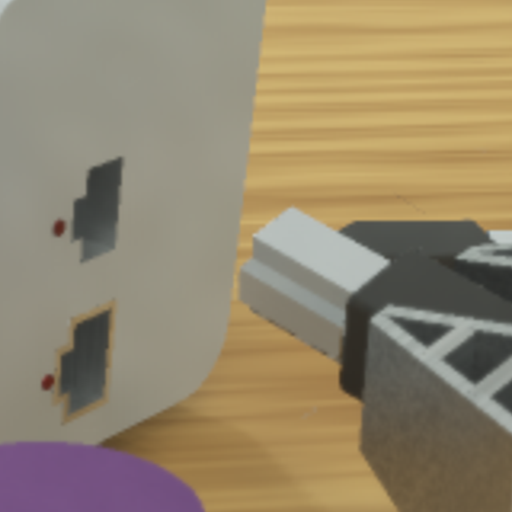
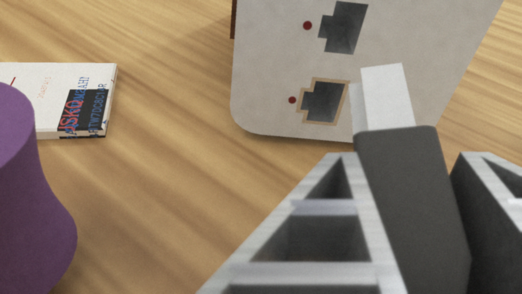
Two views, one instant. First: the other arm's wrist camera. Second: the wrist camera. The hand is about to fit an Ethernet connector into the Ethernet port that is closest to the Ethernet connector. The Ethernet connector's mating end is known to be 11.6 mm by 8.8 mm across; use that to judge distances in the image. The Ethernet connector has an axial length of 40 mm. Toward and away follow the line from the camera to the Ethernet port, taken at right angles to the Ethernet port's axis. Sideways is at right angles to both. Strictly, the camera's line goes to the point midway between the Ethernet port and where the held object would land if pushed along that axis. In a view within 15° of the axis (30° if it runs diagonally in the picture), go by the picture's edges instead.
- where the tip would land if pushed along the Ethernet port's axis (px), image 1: (117, 208)
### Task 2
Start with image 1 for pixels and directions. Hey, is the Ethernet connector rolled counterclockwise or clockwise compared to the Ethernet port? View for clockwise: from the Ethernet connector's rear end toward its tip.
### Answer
counterclockwise
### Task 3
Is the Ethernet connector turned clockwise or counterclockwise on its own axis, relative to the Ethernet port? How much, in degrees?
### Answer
counterclockwise, 20°
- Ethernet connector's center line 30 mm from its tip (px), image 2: (407, 248)
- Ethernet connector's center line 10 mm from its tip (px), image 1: (337, 297)
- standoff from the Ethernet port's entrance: 22 mm
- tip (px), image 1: (268, 258)
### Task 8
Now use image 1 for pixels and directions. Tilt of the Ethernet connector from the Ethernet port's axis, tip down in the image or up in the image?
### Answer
up
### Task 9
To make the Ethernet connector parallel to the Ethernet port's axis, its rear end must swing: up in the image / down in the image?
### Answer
up
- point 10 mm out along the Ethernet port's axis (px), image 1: (169, 232)
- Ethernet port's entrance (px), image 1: (101, 209)
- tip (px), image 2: (380, 89)
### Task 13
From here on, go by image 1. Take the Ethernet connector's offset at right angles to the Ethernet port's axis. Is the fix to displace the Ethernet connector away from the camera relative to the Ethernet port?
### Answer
No
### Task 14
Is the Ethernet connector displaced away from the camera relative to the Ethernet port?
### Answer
Yes
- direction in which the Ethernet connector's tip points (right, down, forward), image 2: [0.08, -0.79, 0.61]
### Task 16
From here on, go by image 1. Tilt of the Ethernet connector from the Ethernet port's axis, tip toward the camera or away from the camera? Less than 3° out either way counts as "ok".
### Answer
ok
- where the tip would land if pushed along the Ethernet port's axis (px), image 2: (358, 33)
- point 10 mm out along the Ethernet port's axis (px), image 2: (353, 51)
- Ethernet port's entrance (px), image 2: (345, 29)
